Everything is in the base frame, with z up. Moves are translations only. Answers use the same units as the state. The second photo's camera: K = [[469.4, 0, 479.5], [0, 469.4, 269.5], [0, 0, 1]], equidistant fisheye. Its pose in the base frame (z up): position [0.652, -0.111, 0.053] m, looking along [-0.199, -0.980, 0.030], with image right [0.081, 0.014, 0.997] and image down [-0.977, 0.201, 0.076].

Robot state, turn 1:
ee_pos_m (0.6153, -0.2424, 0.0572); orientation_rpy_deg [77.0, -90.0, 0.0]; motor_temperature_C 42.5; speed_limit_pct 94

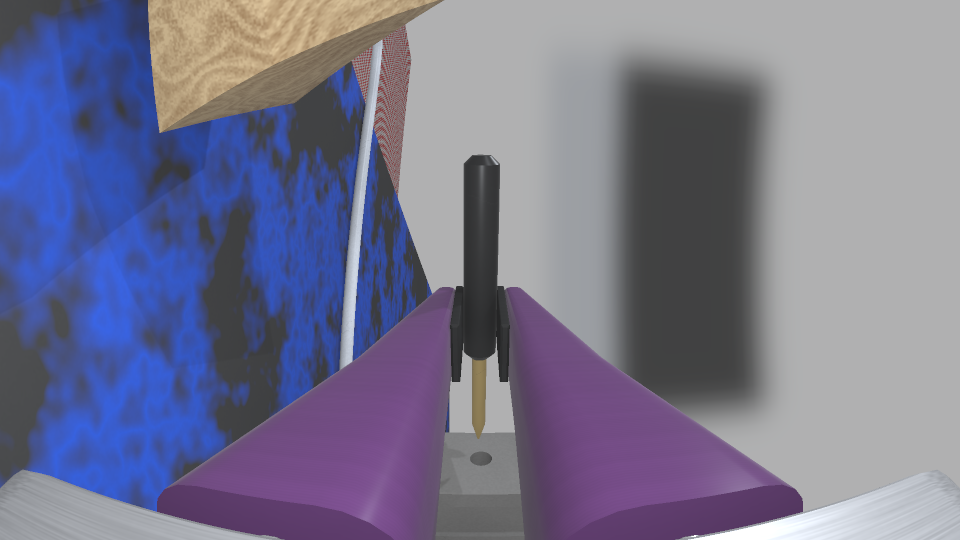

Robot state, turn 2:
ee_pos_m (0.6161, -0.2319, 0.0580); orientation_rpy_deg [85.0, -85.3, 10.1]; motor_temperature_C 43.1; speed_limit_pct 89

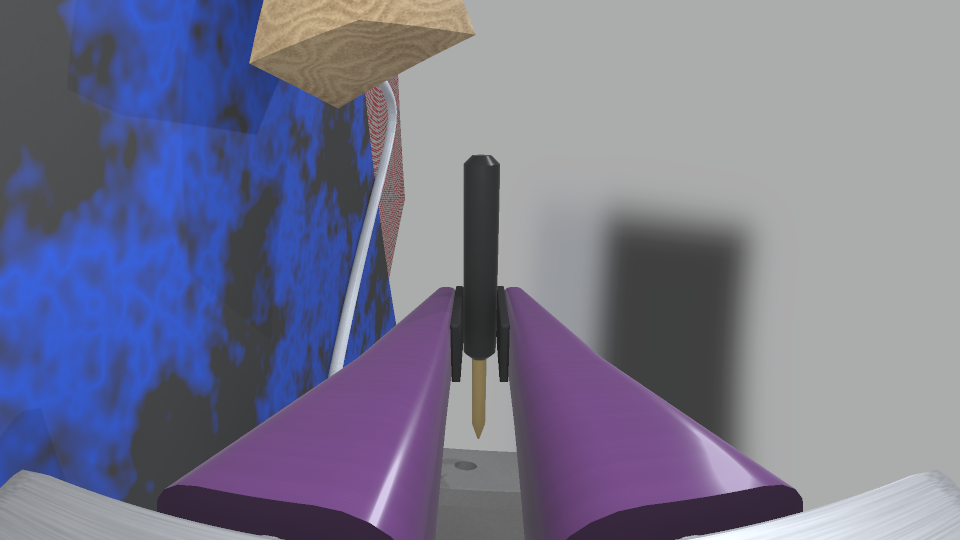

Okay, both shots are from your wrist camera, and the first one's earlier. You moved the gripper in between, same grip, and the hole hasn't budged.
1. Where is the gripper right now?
(0.6161, -0.2319, 0.0580)
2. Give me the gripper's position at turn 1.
(0.6153, -0.2424, 0.0572)
